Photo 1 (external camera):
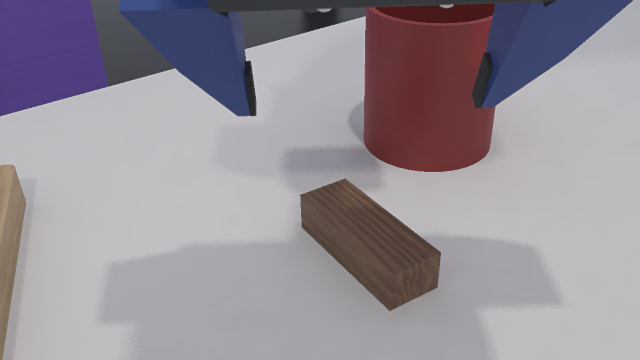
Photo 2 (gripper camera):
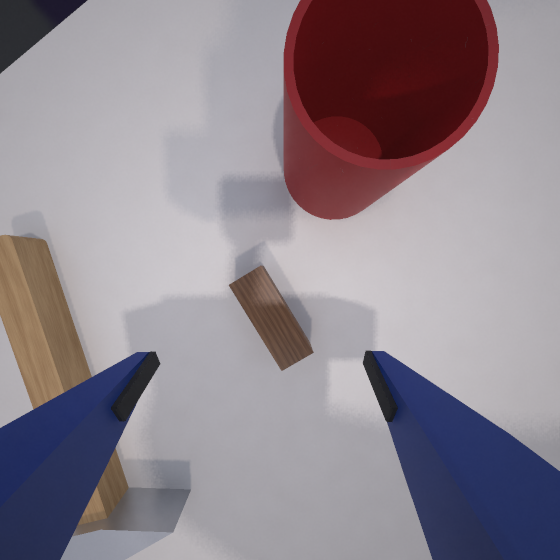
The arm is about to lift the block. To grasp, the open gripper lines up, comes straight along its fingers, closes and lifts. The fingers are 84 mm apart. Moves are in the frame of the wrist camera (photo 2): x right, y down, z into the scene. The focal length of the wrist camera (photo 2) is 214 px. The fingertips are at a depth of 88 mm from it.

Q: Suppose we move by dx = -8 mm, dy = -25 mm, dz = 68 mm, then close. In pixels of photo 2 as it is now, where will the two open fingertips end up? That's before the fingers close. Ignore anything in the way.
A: (200, 289) and (315, 288)

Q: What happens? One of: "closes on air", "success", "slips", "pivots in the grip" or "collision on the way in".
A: success

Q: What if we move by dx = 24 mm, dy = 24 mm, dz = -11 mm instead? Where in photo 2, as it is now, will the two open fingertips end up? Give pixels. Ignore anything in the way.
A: (206, 433) and (442, 434)

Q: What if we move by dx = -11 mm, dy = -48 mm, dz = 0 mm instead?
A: (132, 240) and (336, 237)
